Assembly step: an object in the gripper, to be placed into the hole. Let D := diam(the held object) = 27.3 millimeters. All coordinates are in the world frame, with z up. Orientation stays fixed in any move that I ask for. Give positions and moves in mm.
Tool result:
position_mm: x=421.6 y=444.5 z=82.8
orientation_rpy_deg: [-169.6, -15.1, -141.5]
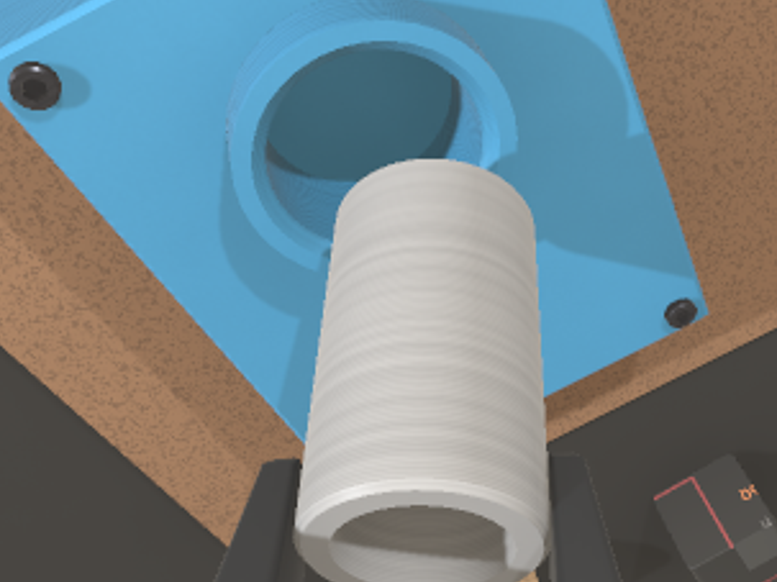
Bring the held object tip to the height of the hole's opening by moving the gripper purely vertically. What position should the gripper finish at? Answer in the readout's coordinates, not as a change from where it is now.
x=421.6 y=444.5 z=73.3
